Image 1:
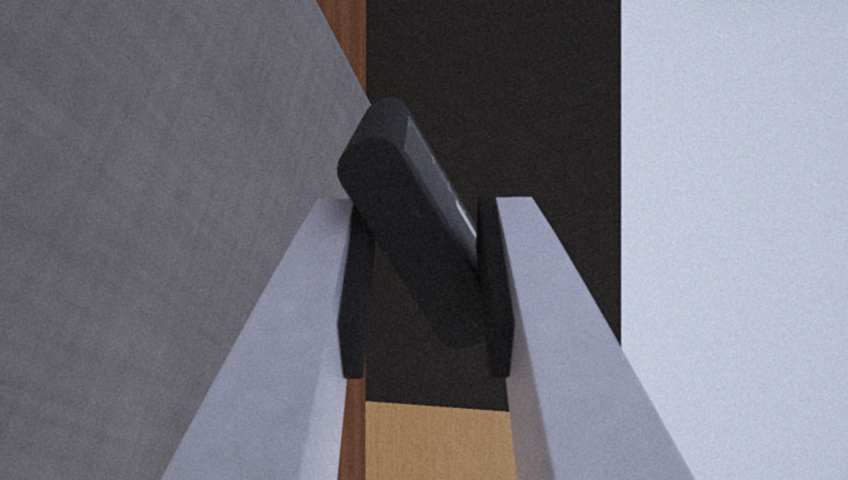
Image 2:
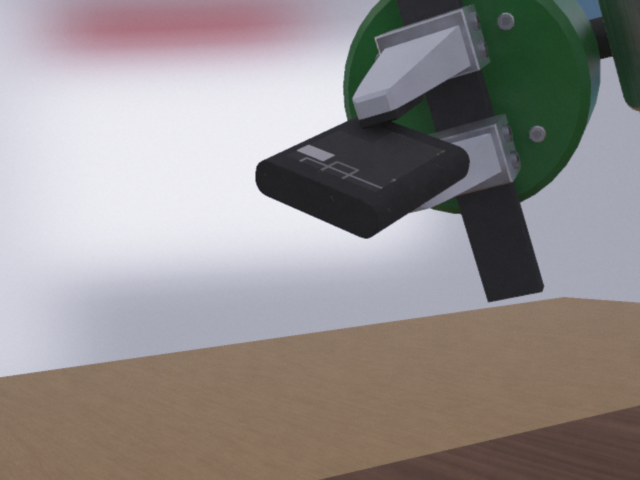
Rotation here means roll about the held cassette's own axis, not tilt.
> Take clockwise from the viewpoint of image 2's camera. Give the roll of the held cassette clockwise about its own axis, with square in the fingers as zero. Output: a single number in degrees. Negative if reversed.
+30

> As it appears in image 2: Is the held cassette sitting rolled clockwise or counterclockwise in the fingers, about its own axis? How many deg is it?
30° clockwise
